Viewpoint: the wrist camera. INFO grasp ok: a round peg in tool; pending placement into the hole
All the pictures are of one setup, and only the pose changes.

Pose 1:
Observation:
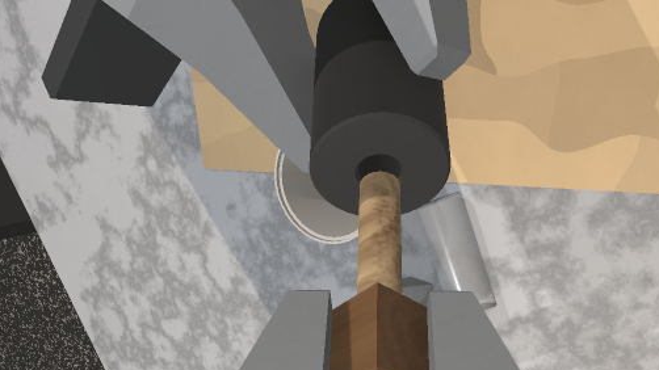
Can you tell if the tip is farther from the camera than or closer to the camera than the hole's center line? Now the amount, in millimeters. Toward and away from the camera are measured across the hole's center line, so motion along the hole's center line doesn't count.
closer, 0.1 mm
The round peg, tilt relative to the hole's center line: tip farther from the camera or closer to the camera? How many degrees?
0°
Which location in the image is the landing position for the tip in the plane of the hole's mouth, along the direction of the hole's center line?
[379, 172]

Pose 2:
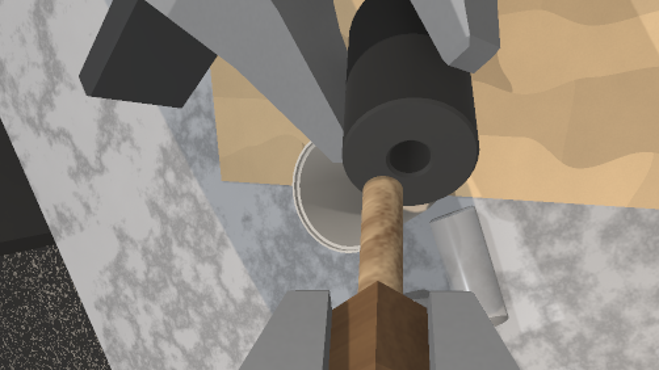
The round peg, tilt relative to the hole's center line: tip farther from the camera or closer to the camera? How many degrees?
0°
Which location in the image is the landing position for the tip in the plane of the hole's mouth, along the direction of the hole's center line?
[383, 159]

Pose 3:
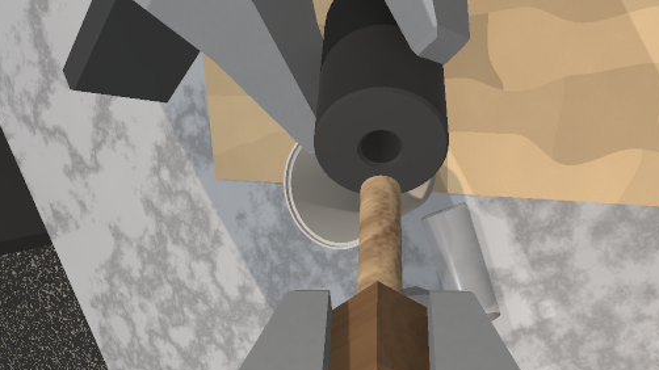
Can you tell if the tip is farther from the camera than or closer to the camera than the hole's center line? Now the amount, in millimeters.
0.0 mm
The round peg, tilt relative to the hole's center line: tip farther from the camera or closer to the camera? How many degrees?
0°
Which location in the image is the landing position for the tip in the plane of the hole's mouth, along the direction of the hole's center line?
[380, 149]
